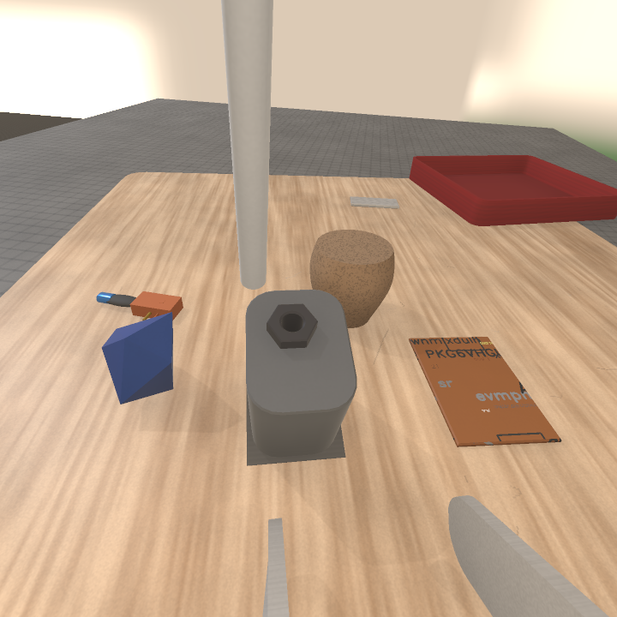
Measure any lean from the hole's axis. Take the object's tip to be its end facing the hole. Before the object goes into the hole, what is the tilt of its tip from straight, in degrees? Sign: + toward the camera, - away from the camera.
-3°
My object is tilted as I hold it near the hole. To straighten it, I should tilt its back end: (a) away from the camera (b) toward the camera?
a
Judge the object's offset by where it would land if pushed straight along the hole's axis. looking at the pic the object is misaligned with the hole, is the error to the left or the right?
to the left
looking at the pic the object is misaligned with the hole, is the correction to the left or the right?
to the right
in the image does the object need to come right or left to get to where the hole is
right
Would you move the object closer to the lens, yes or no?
No
